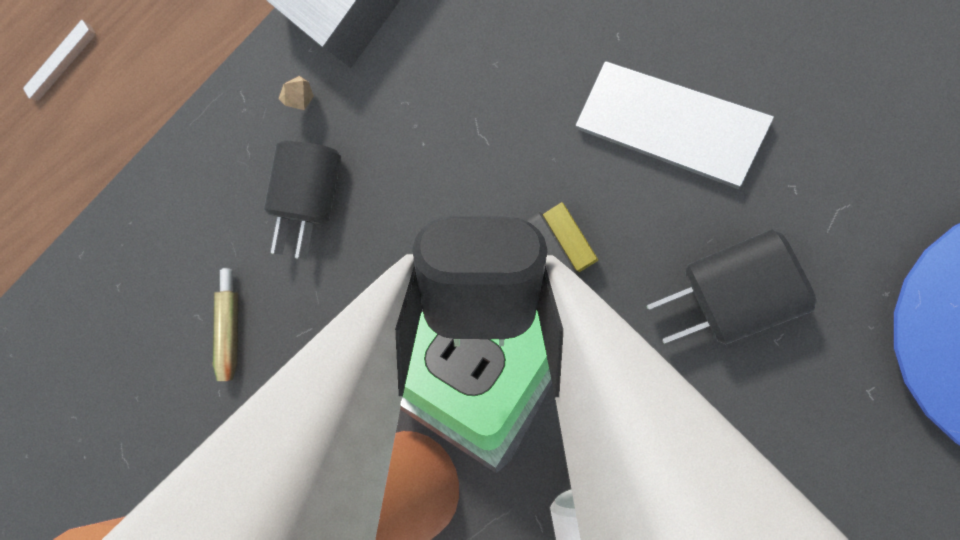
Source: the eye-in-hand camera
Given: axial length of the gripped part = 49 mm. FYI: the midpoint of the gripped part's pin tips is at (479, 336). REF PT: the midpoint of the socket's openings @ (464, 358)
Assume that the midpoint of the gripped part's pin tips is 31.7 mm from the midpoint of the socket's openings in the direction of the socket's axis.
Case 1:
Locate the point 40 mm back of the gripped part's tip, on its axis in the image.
(479, 266)

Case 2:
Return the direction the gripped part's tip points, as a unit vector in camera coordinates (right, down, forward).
[0.00, 0.51, 0.86]

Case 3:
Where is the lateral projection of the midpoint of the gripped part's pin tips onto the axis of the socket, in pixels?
(457, 318)

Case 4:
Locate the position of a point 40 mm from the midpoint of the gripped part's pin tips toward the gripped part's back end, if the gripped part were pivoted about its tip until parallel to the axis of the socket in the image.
(471, 266)

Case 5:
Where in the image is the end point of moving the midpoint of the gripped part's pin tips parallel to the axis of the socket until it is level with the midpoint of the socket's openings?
(483, 375)

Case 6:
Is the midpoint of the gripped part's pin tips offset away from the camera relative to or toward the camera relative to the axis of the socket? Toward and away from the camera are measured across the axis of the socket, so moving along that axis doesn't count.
Toward

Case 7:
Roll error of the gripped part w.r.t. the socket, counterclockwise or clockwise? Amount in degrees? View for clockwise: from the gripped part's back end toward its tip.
Counterclockwise, 33°

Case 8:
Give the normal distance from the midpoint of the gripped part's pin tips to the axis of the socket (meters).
0.0089 m
